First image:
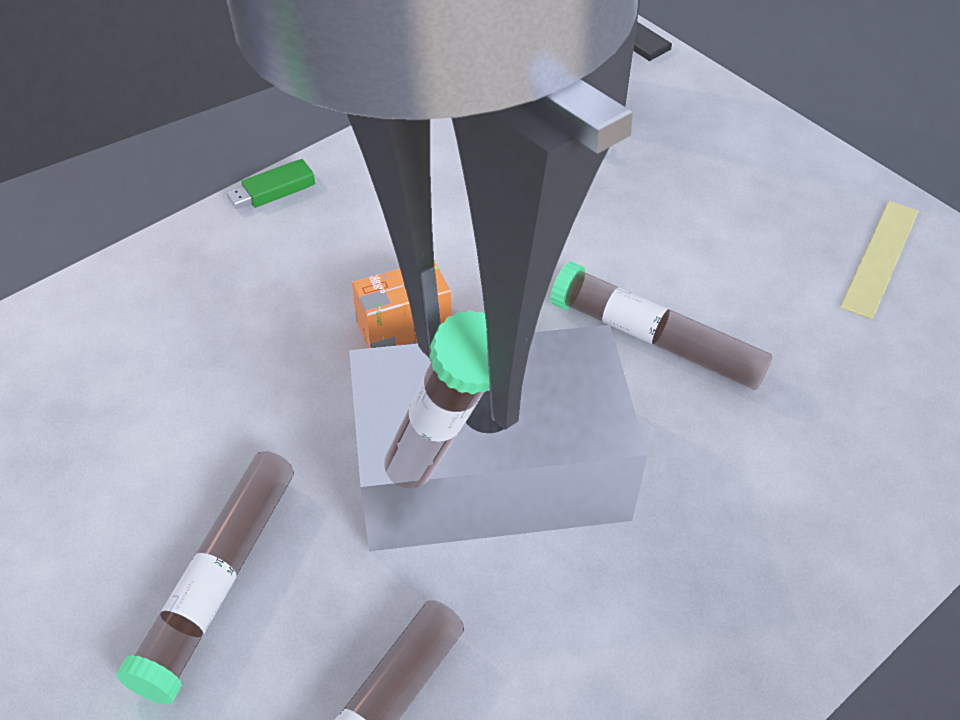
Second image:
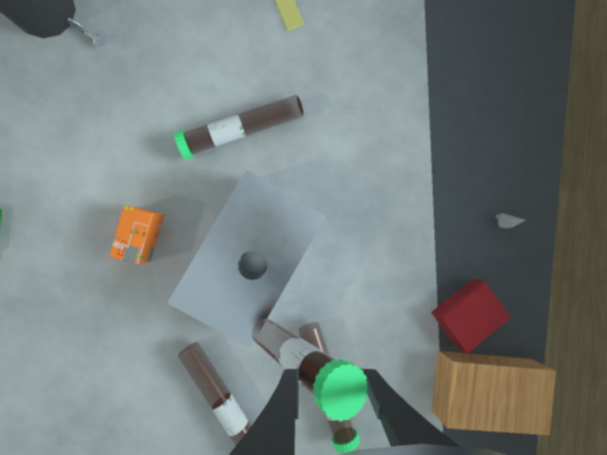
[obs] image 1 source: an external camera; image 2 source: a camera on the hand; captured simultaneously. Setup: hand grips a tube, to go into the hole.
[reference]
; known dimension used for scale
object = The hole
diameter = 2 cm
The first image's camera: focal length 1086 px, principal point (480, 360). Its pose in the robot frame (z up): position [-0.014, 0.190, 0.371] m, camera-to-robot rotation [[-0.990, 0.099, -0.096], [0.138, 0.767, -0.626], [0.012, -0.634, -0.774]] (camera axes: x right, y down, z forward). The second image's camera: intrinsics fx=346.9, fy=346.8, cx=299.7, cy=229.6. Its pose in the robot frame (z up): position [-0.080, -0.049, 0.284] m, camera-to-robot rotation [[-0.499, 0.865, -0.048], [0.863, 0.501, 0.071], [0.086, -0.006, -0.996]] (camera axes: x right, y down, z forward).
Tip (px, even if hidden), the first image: (408, 465)
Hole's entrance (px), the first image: (488, 411)
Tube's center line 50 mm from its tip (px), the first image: (437, 413)
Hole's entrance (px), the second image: (252, 265)
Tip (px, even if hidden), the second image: (264, 331)
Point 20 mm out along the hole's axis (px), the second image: (250, 268)
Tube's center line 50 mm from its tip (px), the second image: (295, 354)
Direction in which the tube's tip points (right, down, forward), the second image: [-0.41, 0.03, 0.91]
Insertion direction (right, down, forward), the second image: [-0.09, 0.01, 1.00]
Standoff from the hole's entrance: 11.9 mm
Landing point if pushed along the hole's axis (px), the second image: (264, 326)
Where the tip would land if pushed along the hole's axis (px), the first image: (409, 484)
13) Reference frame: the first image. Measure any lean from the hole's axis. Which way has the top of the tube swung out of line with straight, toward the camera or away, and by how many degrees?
Toward the camera, 15°
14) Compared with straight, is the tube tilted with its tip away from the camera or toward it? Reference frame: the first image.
It's tilted with its tip away from the camera.
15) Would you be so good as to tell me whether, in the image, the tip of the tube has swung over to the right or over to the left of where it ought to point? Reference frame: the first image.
It has swung 12° over to the left.
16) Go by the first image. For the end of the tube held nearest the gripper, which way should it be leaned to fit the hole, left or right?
left
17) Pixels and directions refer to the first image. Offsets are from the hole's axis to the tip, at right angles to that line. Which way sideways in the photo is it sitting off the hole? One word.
left
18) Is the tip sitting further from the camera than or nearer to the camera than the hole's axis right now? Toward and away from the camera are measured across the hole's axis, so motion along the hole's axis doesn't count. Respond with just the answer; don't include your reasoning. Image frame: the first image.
Nearer
